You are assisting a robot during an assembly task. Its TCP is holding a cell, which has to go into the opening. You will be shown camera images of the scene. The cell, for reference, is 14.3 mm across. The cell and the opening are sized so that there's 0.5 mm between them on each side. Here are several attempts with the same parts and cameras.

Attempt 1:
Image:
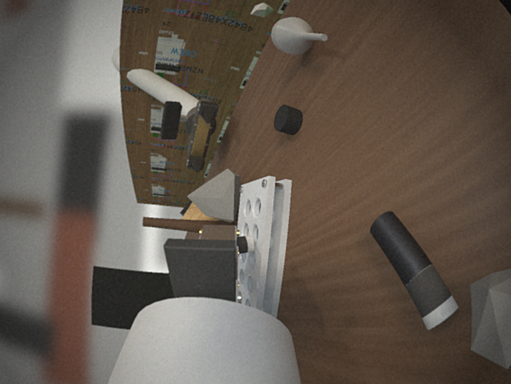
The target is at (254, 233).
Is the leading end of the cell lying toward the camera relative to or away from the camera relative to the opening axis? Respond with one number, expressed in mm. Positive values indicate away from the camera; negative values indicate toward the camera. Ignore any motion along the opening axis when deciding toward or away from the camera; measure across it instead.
-1
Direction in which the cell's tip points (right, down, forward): [0.95, -0.11, 0.29]

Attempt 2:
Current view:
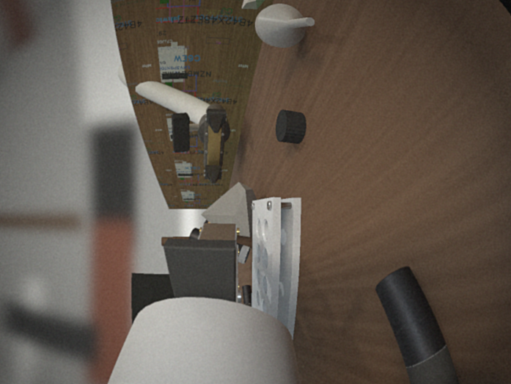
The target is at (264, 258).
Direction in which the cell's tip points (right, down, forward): [0.93, 0.31, -0.19]

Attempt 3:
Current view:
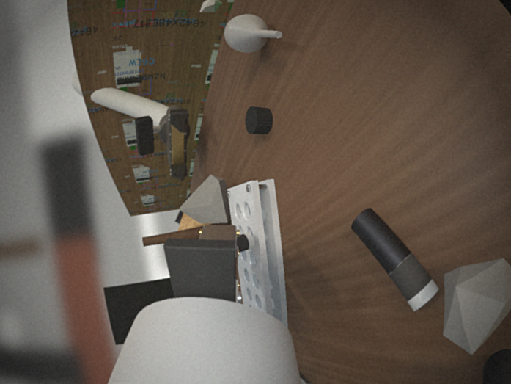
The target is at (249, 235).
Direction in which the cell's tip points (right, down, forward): [0.84, -0.18, 0.51]

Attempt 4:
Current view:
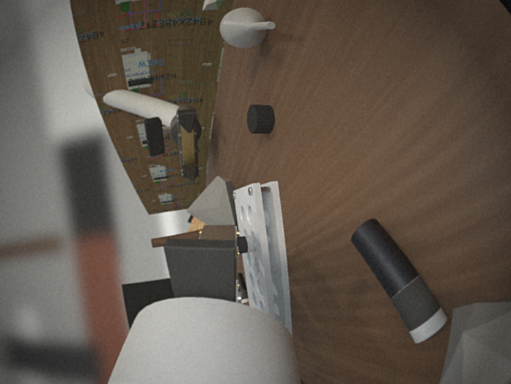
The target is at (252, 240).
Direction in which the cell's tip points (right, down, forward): [0.95, -0.11, 0.29]

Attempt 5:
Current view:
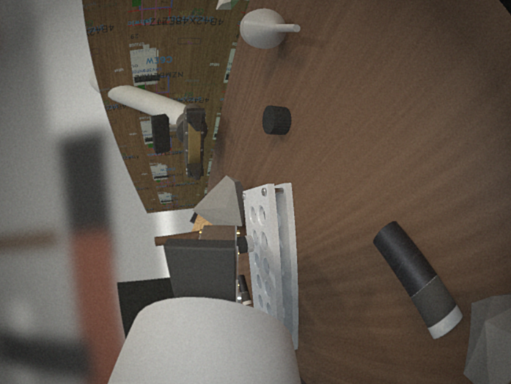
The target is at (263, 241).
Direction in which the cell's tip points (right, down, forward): [0.95, -0.11, 0.29]

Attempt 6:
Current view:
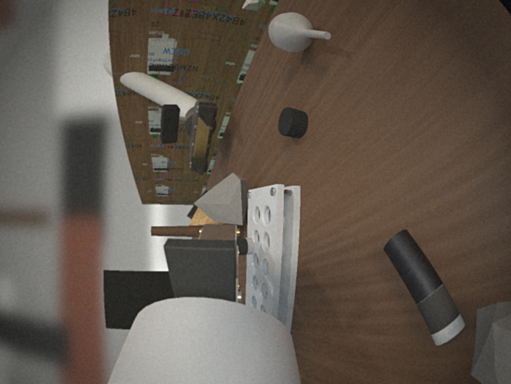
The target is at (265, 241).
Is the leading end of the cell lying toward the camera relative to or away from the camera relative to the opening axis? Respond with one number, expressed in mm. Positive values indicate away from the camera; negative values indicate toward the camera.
5
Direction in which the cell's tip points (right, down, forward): [0.94, 0.00, 0.35]

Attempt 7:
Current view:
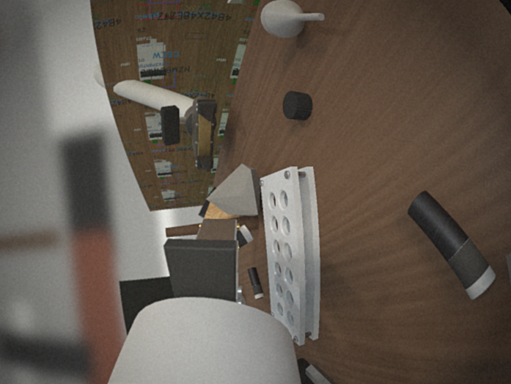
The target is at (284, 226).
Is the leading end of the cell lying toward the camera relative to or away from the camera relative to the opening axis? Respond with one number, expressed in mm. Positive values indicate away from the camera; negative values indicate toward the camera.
5
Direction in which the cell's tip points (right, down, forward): [0.85, -0.53, 0.08]

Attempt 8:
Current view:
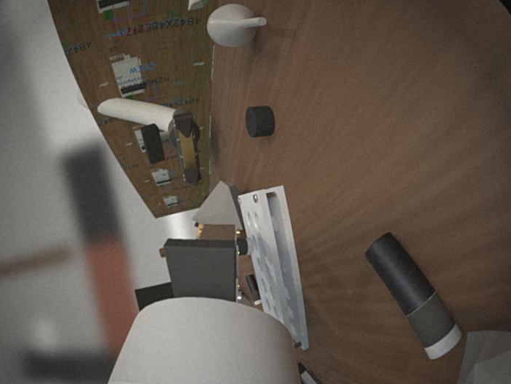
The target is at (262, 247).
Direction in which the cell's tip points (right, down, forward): [0.94, 0.00, 0.34]
